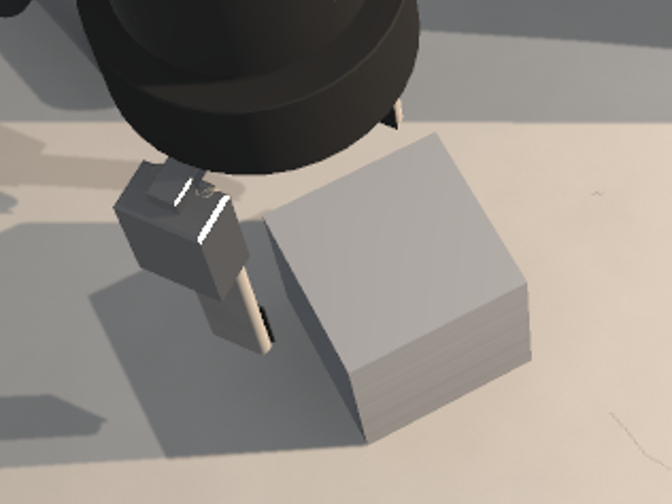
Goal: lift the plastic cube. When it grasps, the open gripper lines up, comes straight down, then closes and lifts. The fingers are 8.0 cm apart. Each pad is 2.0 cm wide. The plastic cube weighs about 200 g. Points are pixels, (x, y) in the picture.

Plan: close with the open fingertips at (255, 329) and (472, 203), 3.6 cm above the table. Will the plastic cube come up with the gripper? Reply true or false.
true
